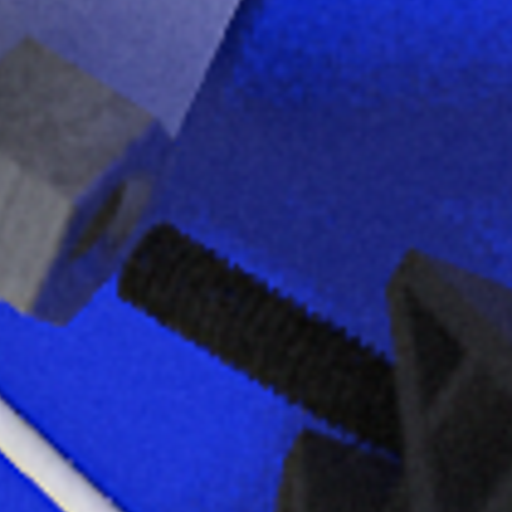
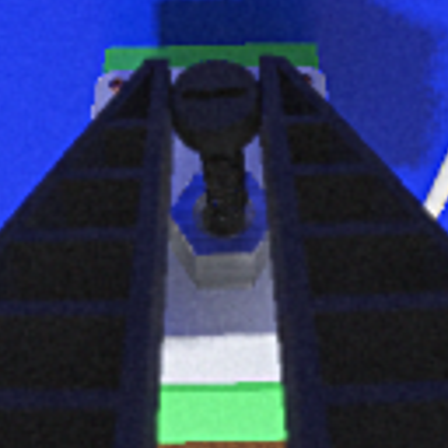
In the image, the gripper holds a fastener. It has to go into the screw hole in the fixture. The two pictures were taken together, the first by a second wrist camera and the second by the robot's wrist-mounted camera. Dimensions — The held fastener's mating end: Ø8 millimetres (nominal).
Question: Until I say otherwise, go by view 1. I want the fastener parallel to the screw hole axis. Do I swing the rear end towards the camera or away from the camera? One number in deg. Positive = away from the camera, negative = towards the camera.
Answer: 3
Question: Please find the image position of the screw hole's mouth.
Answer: [110, 229]
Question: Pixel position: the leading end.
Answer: [141, 259]
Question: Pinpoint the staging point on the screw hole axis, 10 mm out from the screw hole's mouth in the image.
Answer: [206, 294]
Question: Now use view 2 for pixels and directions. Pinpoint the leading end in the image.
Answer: [227, 201]
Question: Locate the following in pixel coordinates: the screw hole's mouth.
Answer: [223, 212]
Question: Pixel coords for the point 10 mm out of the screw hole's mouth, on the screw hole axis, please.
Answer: [223, 185]
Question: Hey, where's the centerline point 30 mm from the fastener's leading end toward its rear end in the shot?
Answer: [216, 112]
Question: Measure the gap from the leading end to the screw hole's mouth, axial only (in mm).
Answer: 3.6 mm
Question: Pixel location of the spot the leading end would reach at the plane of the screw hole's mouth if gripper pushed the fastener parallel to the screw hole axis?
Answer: [227, 211]
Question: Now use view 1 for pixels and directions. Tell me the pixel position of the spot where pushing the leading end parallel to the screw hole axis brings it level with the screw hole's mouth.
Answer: [108, 236]
